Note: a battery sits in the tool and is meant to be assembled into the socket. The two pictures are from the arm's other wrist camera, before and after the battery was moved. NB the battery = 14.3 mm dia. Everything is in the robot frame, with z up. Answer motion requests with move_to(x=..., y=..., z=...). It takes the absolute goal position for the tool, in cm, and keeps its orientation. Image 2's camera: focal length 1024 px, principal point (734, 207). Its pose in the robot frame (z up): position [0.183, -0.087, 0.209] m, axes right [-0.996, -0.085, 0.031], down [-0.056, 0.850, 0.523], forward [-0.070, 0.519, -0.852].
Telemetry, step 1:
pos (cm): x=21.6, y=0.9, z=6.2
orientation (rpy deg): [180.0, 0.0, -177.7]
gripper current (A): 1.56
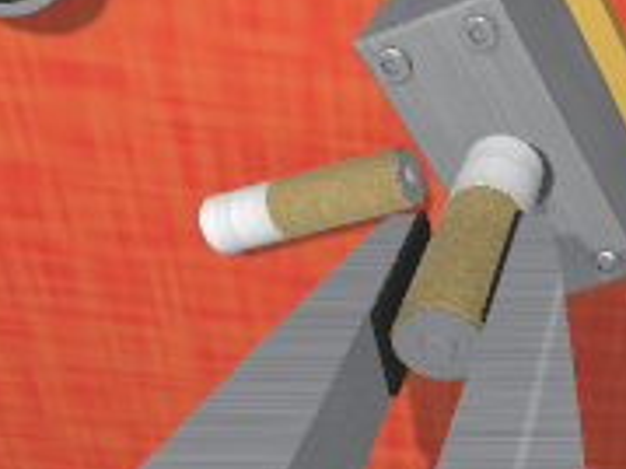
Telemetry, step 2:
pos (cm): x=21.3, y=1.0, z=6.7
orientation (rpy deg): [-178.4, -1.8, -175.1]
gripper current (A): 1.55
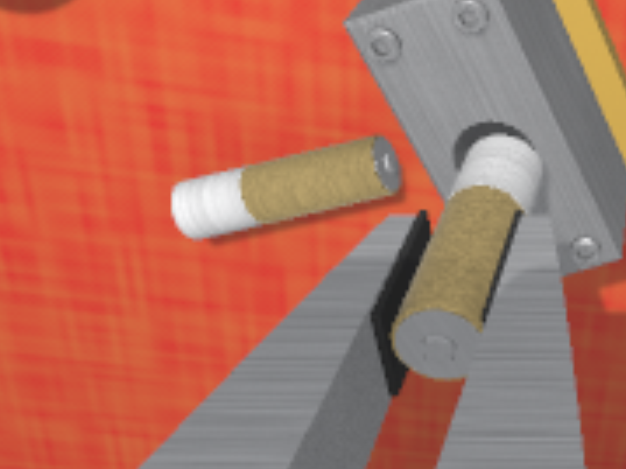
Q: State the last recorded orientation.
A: [-178.4, -1.8, -175.1]
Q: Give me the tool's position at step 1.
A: x=21.6, y=0.9, z=6.2
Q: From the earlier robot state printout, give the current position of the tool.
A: x=21.3, y=1.0, z=6.7
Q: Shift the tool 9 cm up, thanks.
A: move_to(x=21.3, y=1.0, z=15.7)
